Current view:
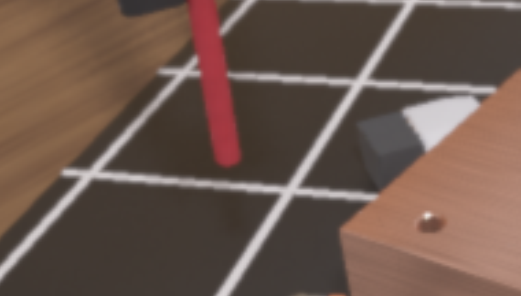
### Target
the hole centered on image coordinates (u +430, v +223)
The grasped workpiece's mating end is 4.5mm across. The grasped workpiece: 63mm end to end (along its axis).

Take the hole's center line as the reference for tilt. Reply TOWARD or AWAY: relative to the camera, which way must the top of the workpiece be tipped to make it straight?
AWAY
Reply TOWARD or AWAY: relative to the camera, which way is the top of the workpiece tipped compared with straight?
TOWARD
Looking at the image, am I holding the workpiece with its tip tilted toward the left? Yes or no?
Yes
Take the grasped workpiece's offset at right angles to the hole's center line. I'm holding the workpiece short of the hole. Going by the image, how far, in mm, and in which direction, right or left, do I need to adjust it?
33.8 mm, right
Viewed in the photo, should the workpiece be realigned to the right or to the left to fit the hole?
Right
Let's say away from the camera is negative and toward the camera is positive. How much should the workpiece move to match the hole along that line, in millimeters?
+22.0 mm
